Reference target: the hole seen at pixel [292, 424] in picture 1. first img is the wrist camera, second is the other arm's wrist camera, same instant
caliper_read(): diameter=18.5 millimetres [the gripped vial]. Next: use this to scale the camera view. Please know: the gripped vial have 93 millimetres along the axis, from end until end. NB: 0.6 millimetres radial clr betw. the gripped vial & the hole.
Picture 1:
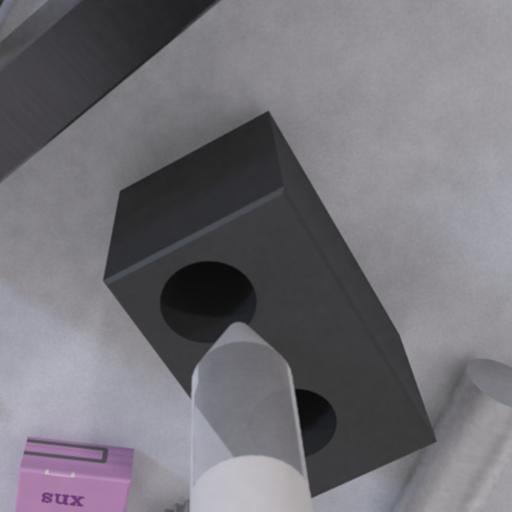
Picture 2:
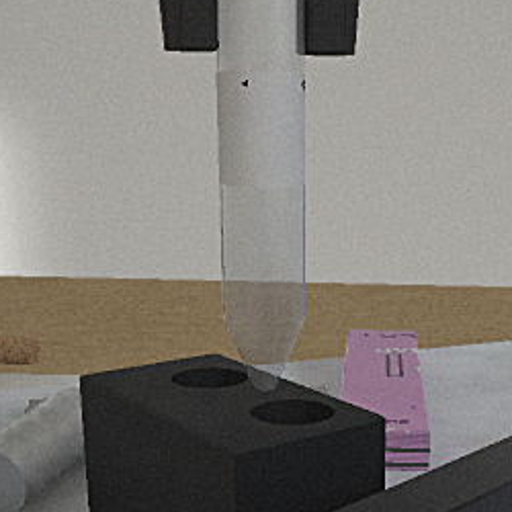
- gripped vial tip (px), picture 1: (238, 331)
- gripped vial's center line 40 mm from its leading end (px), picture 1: (248, 473)
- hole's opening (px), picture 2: (209, 377)
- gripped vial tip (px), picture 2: (265, 387)
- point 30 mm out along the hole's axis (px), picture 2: (206, 260)
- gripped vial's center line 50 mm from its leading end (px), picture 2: (262, 166)
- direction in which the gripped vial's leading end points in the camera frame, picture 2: [-0.02, 0.95, 0.31]
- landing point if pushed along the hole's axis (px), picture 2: (265, 407)
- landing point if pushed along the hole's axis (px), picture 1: (237, 318)
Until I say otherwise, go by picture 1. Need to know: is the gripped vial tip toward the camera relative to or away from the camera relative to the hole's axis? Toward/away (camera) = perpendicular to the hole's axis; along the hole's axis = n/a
toward
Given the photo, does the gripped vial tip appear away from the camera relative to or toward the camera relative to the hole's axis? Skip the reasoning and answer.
toward
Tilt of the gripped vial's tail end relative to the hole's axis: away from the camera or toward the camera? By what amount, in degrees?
0°
